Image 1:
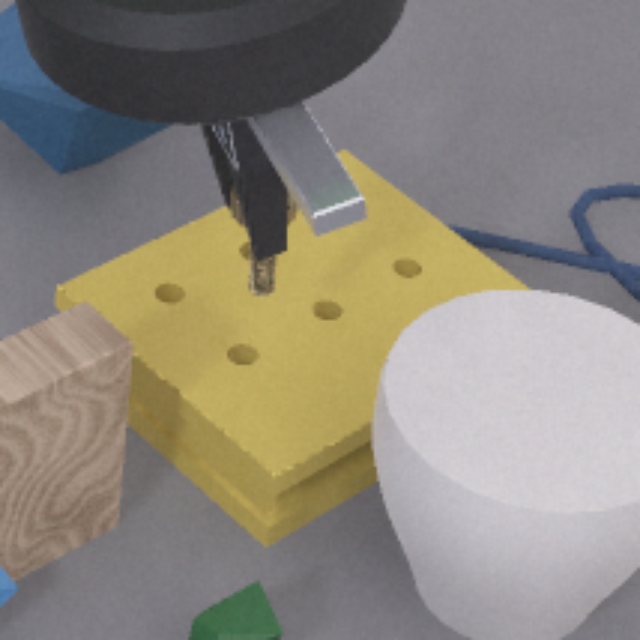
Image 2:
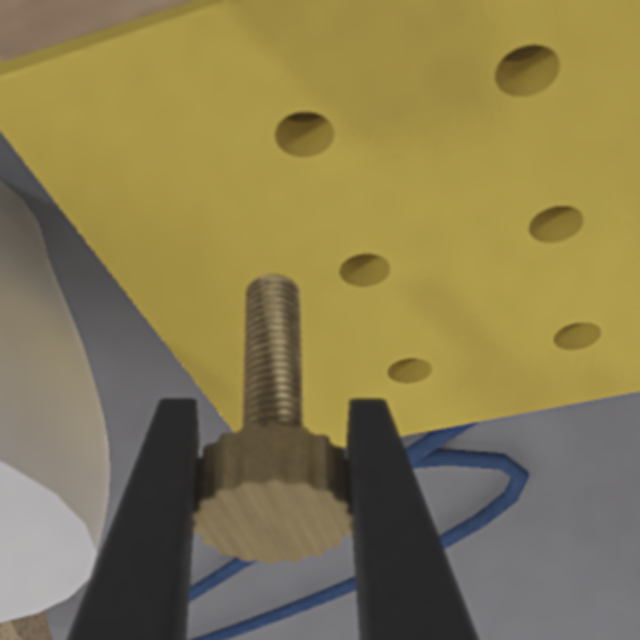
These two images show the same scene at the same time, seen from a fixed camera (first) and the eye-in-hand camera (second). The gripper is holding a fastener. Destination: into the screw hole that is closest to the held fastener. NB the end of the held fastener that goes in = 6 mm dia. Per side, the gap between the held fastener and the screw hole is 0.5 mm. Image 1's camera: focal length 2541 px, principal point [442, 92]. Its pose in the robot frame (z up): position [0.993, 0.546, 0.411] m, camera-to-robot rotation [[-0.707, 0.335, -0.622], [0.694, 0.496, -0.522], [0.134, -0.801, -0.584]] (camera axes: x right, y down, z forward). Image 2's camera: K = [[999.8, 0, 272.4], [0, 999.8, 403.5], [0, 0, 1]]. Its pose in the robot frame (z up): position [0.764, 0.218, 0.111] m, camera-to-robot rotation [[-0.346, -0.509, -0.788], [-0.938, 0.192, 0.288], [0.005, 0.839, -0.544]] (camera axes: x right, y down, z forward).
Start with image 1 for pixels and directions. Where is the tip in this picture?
[261, 287]
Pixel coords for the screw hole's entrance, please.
[242, 354]
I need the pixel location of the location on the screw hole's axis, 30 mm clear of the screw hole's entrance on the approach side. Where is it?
[254, 253]
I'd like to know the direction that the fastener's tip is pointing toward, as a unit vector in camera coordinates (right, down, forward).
[-0.07, 0.78, 0.62]
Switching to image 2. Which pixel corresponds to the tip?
[272, 292]
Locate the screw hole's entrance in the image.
[304, 134]
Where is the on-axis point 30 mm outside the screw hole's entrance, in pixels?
[311, 339]
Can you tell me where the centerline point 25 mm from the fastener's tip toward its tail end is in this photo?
[272, 491]
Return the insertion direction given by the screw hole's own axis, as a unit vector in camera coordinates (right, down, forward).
[-0.01, -0.84, 0.54]
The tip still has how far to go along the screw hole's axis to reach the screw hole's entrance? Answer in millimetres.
23.1 mm
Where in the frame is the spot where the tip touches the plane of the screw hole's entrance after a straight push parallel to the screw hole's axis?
[271, 140]
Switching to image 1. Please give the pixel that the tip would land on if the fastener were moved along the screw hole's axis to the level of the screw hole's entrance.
[252, 365]
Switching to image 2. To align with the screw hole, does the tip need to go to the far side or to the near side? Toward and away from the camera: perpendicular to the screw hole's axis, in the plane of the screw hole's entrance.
Near side
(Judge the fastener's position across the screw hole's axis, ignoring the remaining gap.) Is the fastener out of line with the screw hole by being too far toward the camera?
No
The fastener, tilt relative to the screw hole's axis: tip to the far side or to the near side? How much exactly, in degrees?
Far side, 4°
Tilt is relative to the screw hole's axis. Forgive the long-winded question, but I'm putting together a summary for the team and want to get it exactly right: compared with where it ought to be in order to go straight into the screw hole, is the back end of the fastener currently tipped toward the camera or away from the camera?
Toward
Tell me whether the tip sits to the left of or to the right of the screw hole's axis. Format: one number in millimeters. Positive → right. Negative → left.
-3.9
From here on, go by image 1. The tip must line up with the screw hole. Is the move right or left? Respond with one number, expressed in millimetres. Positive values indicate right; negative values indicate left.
-2.4
